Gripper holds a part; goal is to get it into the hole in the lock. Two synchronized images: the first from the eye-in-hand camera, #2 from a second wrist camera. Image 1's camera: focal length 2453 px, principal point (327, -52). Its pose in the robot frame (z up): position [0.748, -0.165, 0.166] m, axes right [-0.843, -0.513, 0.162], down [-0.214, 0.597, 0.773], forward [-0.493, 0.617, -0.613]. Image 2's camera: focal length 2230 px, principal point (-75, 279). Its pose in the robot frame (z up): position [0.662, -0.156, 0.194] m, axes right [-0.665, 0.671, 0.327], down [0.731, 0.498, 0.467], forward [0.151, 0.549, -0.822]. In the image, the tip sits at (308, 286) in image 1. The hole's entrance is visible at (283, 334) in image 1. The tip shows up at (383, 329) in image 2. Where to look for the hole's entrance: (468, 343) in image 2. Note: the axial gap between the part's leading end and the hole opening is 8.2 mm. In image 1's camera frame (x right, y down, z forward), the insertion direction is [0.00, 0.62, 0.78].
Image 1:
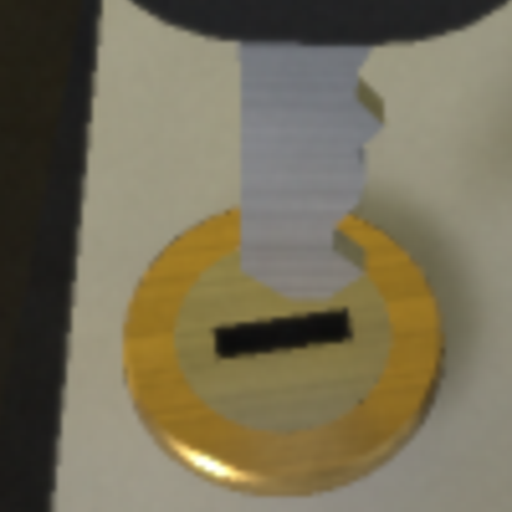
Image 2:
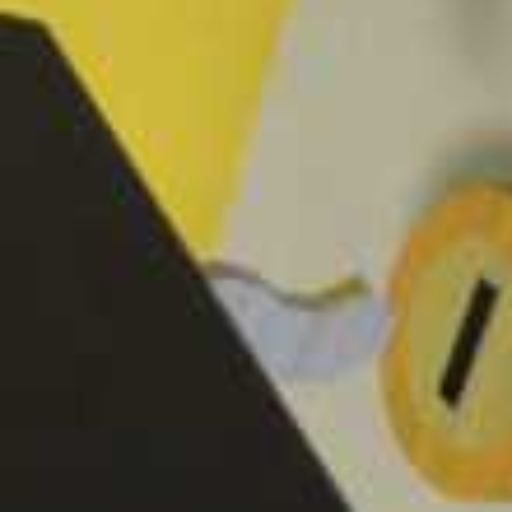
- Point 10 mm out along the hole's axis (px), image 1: (280, 256)
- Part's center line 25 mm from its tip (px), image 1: (315, 40)
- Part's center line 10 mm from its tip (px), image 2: (248, 315)
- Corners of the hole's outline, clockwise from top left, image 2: (480, 273), (500, 291), (455, 411), (436, 392)
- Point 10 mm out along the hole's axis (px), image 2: (342, 338)
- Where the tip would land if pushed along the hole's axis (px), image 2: (486, 333)
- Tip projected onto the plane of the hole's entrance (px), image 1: (309, 349)

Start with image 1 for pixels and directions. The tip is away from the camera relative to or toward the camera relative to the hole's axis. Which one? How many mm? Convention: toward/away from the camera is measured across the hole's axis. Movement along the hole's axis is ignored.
Toward, 1 mm

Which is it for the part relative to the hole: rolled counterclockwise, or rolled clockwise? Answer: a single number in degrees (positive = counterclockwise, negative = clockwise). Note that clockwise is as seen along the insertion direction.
-9

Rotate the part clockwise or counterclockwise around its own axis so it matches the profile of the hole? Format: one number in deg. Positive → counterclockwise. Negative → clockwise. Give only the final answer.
+9

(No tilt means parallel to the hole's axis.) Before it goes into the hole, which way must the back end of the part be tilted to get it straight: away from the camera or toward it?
The back end must be tilted 3° toward the camera.

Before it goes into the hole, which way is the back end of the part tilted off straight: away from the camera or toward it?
The back end is tilted 3° away from the camera.

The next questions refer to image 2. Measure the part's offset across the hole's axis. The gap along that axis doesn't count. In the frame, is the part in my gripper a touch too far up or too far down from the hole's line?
up

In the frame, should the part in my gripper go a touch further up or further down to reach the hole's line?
down
